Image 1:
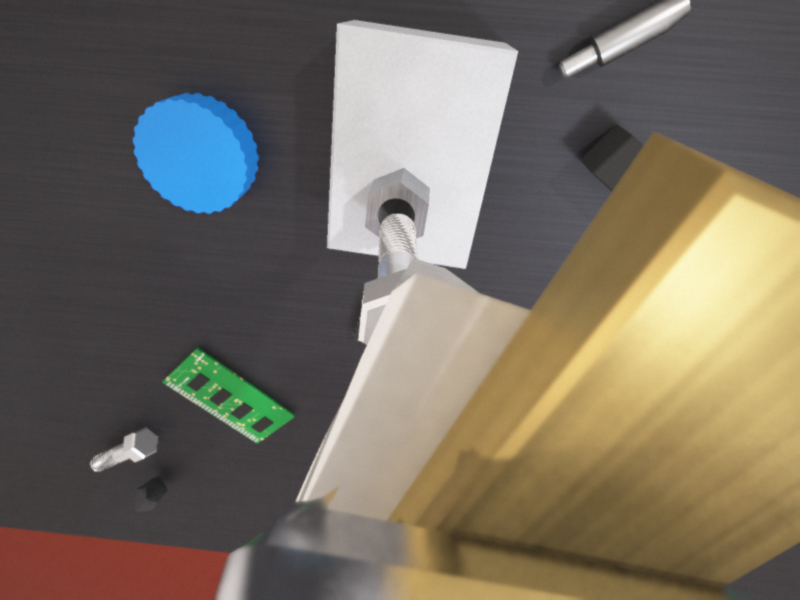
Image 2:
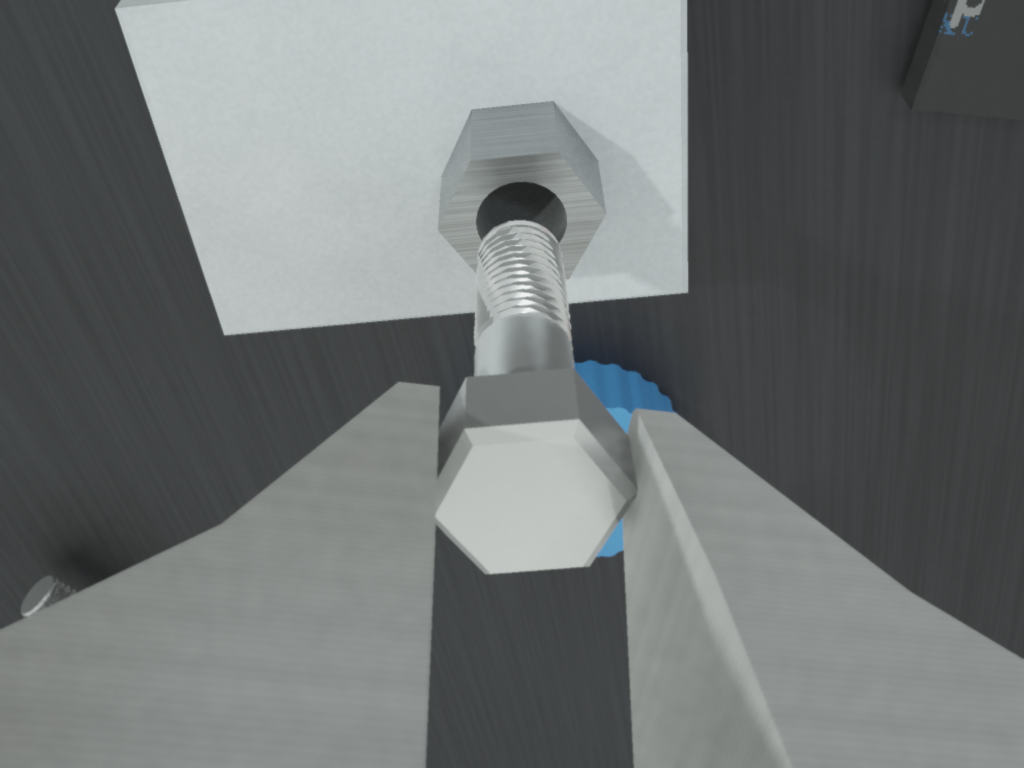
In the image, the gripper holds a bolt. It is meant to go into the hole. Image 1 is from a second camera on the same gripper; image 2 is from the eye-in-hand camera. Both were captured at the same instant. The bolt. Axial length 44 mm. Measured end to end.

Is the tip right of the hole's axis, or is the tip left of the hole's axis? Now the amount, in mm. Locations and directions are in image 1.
1.1 mm right

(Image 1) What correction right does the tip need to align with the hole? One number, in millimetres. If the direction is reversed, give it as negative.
-1.1

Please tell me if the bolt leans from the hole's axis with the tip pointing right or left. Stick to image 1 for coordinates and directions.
Left

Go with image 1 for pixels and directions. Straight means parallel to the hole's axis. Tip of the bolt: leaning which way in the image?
Left

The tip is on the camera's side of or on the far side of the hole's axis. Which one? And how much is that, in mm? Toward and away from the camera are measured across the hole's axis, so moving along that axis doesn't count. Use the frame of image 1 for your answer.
0.4 mm to the camera's side

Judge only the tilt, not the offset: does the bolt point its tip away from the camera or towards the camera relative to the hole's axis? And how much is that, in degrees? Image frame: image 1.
0 deg
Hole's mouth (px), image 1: [396, 216]
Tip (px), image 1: [397, 229]
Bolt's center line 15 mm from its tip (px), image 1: [398, 256]
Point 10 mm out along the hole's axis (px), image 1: [393, 230]
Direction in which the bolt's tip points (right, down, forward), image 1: [-0.01, -0.56, 0.83]
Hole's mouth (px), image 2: [521, 222]
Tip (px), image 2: [519, 257]
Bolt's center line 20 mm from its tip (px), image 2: [523, 350]
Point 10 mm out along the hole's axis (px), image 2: [523, 267]
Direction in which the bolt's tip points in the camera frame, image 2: [-0.01, -0.56, 0.83]
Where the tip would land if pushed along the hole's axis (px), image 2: [518, 214]
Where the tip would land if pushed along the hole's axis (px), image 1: [400, 215]
